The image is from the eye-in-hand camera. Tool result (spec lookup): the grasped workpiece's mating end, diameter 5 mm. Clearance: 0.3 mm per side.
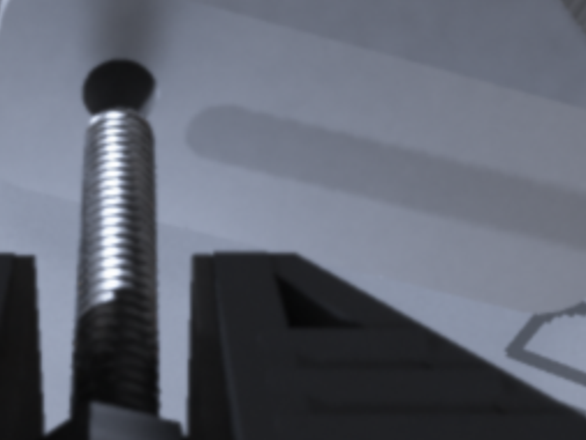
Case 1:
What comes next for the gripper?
Tilt the grasped workpiece's tail end 4° closer to the camera, pivoting on its tip. Move the grasped workpiece 1.4 mm closer to the camera. Then push it straight in.
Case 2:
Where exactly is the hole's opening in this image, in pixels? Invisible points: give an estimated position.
[120, 93]
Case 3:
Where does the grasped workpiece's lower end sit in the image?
[119, 136]
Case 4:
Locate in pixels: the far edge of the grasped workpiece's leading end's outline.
[119, 164]
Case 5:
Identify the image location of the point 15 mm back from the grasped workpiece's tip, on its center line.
[117, 272]
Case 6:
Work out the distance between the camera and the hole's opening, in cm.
8.8 cm
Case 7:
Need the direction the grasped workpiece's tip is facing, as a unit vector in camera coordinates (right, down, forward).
[0.03, -0.62, 0.78]
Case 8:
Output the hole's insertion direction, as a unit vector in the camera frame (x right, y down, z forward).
[0.03, -0.57, 0.82]
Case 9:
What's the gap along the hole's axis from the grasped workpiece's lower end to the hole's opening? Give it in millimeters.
3.7 mm
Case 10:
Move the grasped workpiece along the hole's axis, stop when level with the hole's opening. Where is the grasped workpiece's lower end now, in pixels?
[120, 111]
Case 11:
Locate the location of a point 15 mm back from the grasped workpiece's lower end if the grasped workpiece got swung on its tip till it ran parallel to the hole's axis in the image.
[117, 259]
